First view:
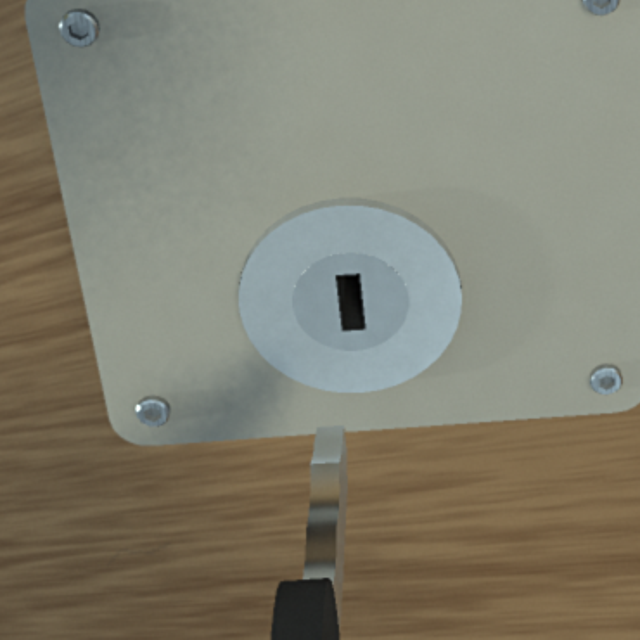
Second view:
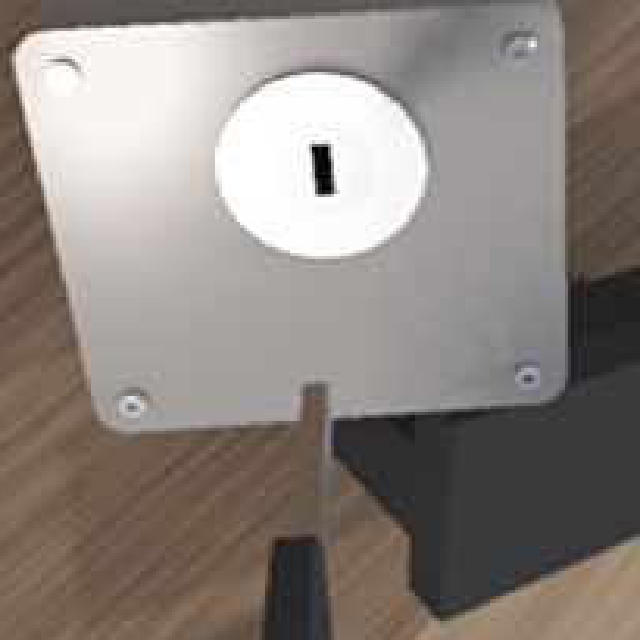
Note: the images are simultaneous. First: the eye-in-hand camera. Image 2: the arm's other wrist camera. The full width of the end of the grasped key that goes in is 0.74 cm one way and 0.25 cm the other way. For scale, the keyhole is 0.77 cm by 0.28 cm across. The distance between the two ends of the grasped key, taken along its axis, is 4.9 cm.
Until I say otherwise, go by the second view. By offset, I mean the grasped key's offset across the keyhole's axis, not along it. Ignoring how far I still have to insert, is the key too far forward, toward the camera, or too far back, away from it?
It's too far back.
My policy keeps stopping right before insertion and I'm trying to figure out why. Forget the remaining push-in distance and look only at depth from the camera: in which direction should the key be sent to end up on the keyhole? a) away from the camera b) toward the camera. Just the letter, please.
b
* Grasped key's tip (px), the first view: (331, 435)
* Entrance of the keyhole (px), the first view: (350, 302)
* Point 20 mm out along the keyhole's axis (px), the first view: (345, 405)
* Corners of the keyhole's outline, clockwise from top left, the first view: (335, 274), (360, 273), (366, 329), (341, 331)
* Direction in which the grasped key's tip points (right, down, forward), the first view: [-0.07, -0.48, 0.88]
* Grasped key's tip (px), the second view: (319, 392)
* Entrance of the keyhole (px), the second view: (323, 169)
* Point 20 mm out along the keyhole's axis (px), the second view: (316, 254)
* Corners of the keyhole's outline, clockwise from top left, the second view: (308, 142), (331, 141), (337, 195), (314, 196)
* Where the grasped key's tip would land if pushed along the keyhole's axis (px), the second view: (329, 221)
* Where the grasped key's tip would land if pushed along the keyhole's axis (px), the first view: (343, 245)
